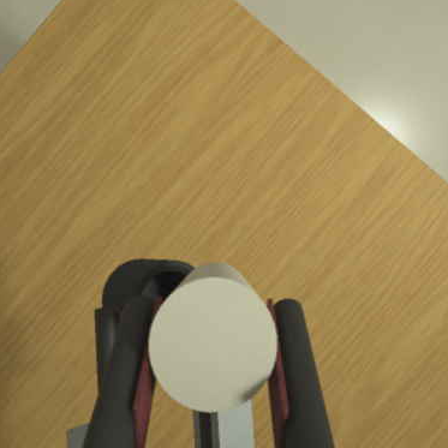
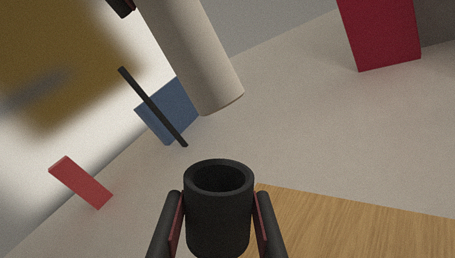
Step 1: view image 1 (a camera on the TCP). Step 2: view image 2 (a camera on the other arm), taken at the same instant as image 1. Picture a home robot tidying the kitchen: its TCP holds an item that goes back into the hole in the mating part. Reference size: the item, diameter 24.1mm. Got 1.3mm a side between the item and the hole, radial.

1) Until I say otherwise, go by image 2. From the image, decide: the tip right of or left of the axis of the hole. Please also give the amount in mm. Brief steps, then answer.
Tip at (222, 104), hole at (219, 173)
Gap along the axis ≈ 33.8 mm
Pushed straight in, it lands at (221, 168)
Its miss has a component of 2.3 px right
Scale that way ≈ 1.96 px/mm
Offset = 2.3 / 1.96 = 1.2 mm
Answer: Right, 1.2 mm
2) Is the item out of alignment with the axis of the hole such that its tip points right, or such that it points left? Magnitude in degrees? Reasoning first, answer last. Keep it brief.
Tip at (222, 104)
30 mm back along its center line: (190, 44)
If it were straight, that would be at (224, 35)
The difference has a component of 34.4 px left
At about 2.31 px/mm, that's 34.4 / 2.31 = 14.9 mm
Its tail end leans asin(14.9 / 30) = 30° that way, so its tip points right
Answer: Right, 30 deg
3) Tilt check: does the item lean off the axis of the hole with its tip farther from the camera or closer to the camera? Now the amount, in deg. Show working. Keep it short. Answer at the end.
If it were straight, the item would be seen about 78° from end-on
It's seen about 82° from end-on
Its tail end leans 82 - 78 = 4° farther from the camera, so its tip points closer to the camera
Answer: Closer, 4 deg
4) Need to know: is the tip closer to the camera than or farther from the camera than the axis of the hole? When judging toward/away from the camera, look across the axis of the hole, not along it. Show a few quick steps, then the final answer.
Image 2: tip at (222, 104), hole at (219, 173)
Image 1: tip at (214, 297), hole at (172, 304)
Let g be the gap along the axis, d the offset away from image 2's camera, and s the offset to the right in image 2
s ≈ 1.2 mm
In image 2 it looks 31.9 mm out along the axis: 0.86 g + 0.51 d = 31.9
In image 1 it looks -5.5 mm across the axis (down is positive): -0.93 d - 0.37 s = -5.5
Solving: g = 33.9 mm, d = 5.4 mm
Answer: Farther
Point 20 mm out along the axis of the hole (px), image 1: (195, 309)
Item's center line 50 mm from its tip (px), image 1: (214, 320)
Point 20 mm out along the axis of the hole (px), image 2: (219, 136)
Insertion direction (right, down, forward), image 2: [-0.03, 0.95, 0.31]
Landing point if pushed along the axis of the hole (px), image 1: (173, 290)
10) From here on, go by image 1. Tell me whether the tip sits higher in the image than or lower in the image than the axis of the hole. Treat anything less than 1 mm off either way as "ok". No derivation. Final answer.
Higher
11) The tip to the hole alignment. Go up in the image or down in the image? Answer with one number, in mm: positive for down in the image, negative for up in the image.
5.5
